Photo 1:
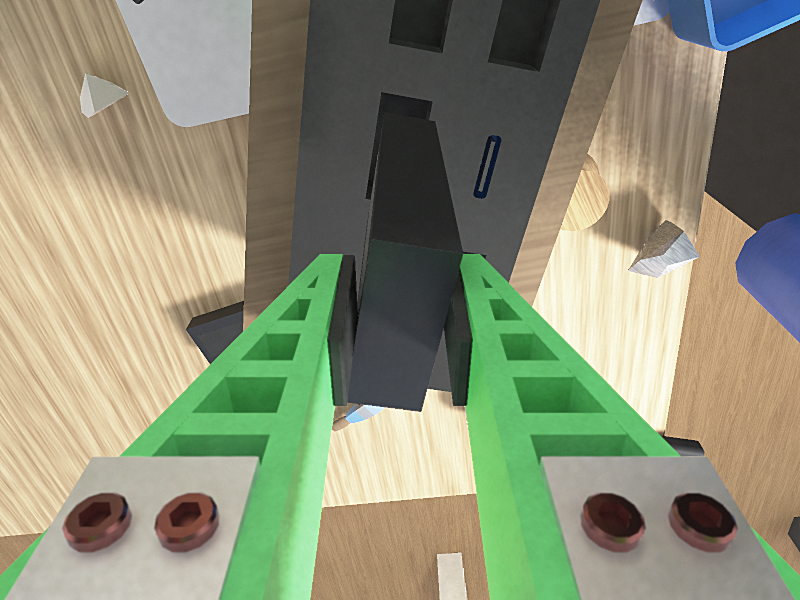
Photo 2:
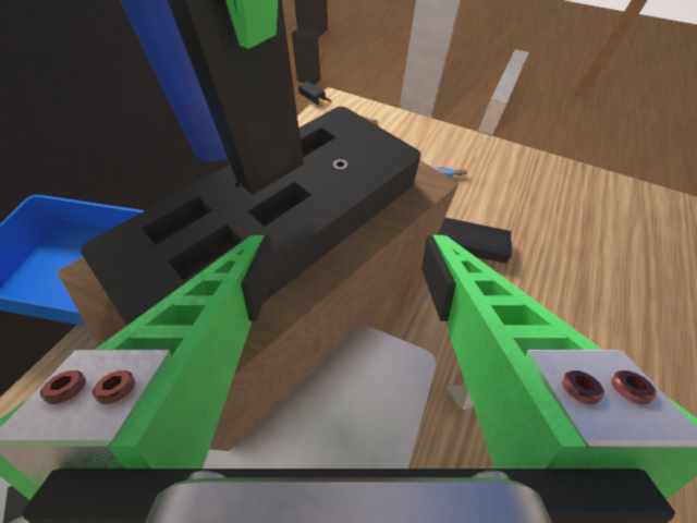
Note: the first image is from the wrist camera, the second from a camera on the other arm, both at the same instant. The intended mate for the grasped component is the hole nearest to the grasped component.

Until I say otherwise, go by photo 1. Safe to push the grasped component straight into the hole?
Yes. It's lined up and straight, so guide it straight in.
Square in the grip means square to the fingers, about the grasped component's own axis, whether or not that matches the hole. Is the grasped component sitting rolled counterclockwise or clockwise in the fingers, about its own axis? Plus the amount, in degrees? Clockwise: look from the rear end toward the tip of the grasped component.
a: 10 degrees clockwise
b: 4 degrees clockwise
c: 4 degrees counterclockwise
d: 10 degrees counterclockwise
a
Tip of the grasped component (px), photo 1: (399, 174)
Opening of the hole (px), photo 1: (397, 152)
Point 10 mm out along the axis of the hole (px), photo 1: (397, 161)
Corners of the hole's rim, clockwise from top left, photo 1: (381, 92), (432, 101), (411, 206), (365, 198)
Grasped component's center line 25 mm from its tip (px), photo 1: (399, 206)
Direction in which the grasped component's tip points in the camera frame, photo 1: [0.00, -0.53, 0.85]
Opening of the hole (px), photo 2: (280, 202)
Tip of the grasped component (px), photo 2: (270, 172)
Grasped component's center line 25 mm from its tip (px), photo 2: (260, 132)
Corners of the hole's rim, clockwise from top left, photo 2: (247, 211), (294, 181), (311, 195), (263, 226)
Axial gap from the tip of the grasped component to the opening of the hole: 24.6 mm
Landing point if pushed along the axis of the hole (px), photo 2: (278, 203)
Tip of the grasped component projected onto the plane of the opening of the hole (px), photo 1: (399, 150)
